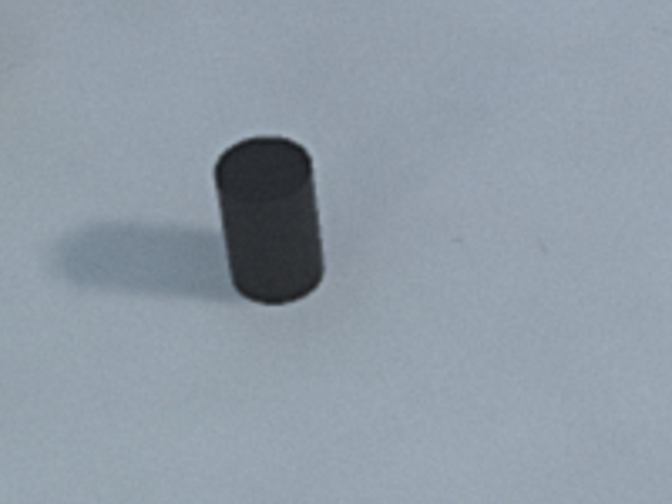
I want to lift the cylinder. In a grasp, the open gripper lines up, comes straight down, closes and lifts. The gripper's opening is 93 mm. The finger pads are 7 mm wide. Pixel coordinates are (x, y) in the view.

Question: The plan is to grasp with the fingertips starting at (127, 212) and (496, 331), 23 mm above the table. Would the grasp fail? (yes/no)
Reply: yes
